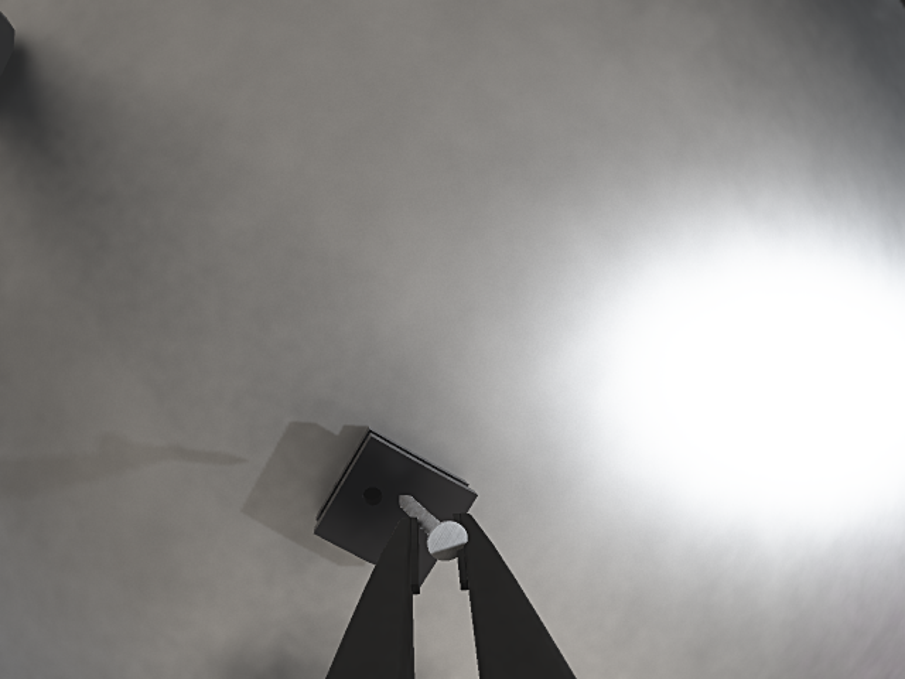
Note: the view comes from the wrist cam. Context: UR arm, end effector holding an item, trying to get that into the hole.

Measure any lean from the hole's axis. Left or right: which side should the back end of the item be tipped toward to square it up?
Left
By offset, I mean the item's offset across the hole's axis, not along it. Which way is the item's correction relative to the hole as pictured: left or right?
Left
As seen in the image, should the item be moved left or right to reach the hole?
Left
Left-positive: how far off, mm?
-9.8 mm
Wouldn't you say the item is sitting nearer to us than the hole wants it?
Yes
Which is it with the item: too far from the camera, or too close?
Too close to the camera, 3.4 mm.
